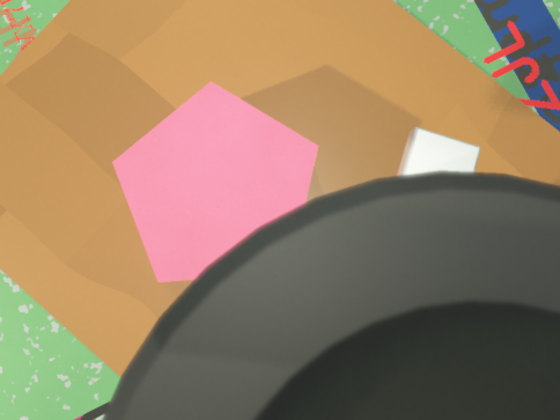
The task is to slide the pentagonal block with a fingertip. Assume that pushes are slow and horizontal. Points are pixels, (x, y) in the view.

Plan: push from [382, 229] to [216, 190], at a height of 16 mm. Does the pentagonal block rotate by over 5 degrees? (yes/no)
no
